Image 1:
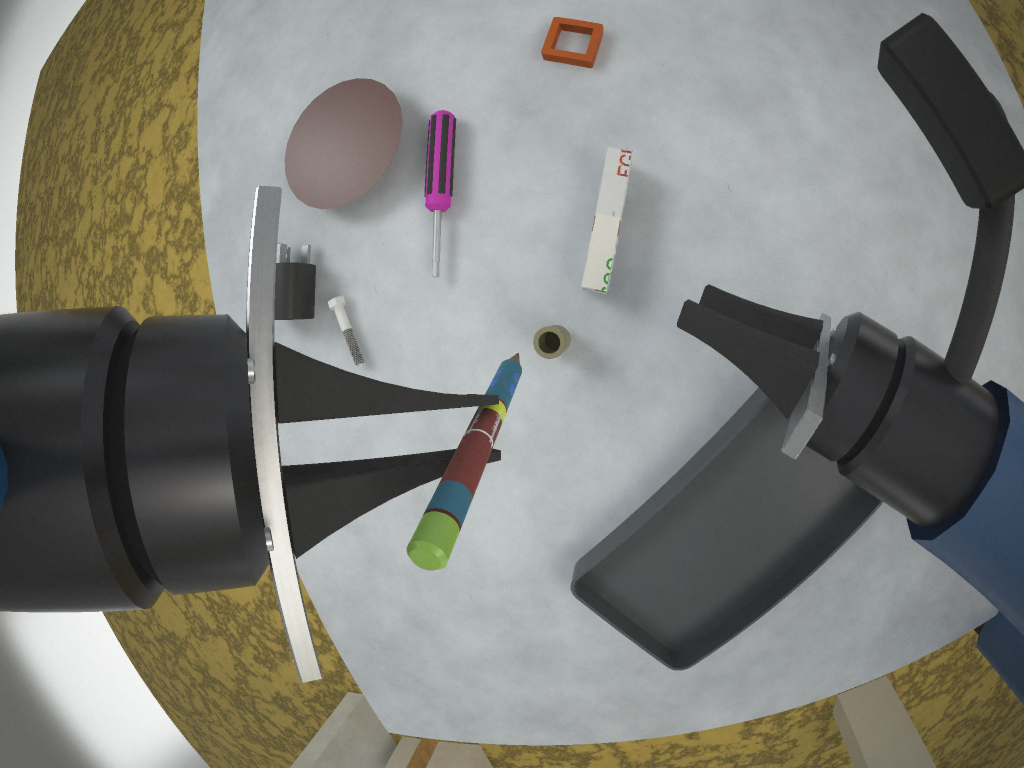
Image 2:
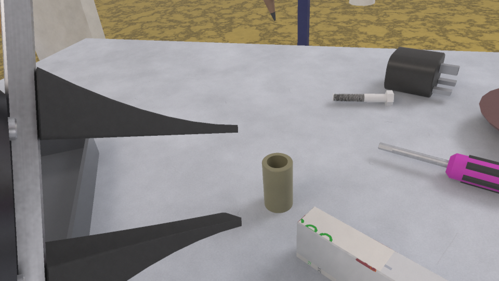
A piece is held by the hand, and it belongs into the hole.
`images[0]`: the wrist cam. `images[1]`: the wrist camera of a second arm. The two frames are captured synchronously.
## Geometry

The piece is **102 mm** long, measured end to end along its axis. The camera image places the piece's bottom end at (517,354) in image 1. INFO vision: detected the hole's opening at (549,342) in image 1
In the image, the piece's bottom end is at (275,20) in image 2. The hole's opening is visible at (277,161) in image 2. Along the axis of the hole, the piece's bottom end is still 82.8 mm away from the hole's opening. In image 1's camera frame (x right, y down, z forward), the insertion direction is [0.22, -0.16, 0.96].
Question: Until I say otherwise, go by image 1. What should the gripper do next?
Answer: Tilt the piece's back end 2° left and 16° up in the image, pivoting on its leading end. Then guide it straight in.
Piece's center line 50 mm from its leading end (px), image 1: (488,419)
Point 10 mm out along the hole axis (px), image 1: (546,343)
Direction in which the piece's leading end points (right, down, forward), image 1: [0.18, -0.43, 0.89]
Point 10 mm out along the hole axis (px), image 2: (276,147)
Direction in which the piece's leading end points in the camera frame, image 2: [0.32, 0.85, 0.43]
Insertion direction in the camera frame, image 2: [0.07, 0.83, 0.56]
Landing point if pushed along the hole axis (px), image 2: (279,161)
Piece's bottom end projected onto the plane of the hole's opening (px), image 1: (548,340)
